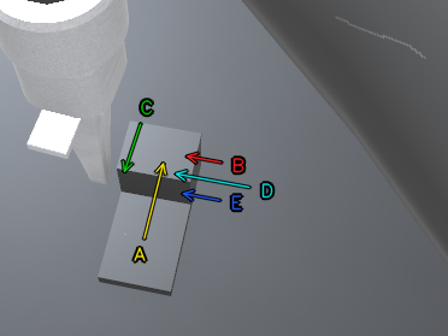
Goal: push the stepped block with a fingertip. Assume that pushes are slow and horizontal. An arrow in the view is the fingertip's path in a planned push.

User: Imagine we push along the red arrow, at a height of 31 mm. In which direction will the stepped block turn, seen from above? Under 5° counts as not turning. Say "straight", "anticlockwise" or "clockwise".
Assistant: anticlockwise
